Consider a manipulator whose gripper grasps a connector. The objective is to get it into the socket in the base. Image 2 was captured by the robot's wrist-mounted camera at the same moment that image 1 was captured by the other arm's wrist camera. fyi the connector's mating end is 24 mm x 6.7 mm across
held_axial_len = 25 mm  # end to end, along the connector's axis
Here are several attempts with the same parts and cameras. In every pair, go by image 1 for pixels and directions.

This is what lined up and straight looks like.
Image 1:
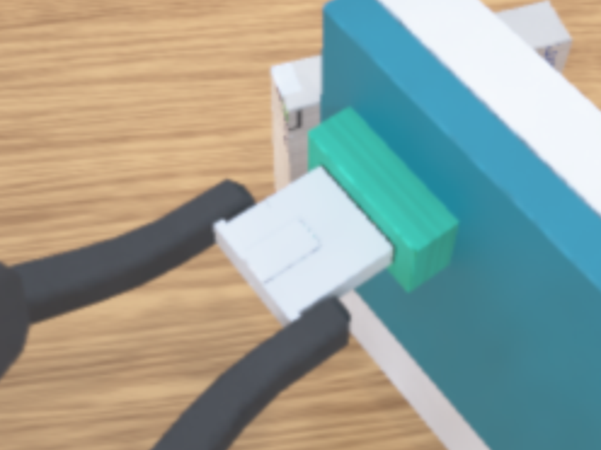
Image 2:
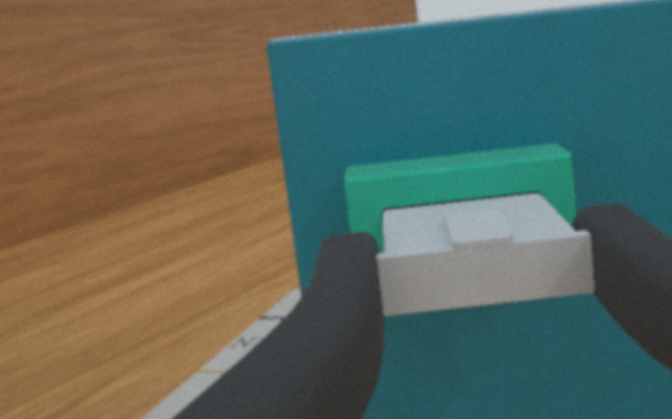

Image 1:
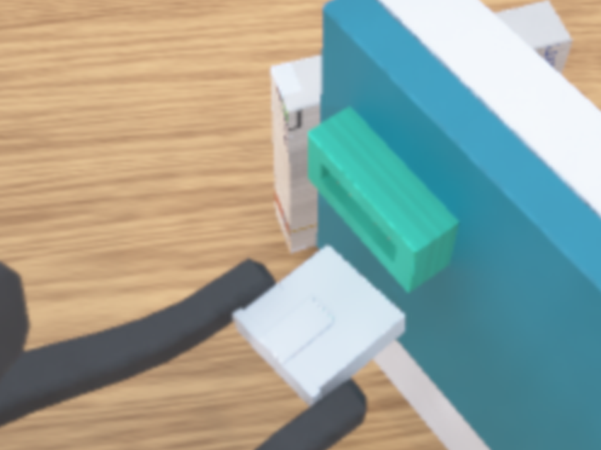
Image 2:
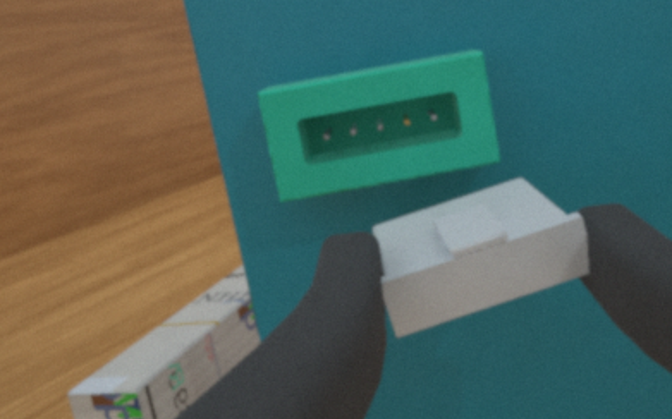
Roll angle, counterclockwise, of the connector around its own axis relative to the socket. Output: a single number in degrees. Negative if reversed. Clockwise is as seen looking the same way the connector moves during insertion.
+7
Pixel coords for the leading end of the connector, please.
(366, 286)
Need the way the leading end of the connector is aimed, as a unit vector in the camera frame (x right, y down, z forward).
[0.73, -0.54, 0.41]

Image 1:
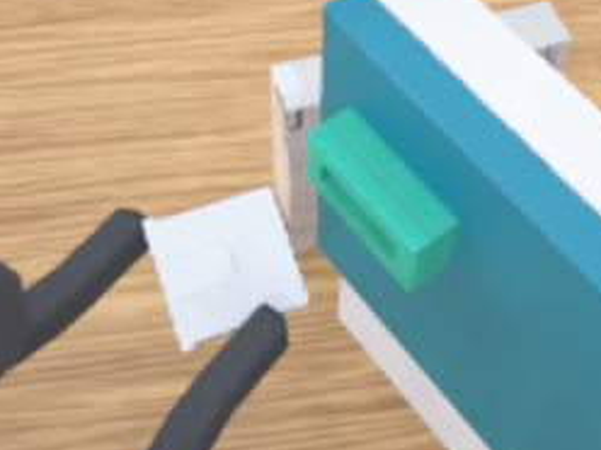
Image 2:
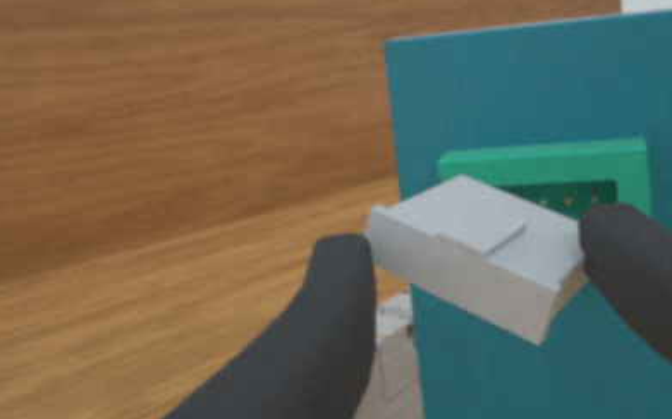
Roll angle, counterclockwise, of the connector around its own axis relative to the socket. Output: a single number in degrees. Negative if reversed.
-22
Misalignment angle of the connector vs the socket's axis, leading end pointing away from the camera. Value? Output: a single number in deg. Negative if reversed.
-7
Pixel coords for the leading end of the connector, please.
(288, 246)
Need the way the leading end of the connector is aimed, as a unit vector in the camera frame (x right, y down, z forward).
[0.92, -0.28, 0.28]
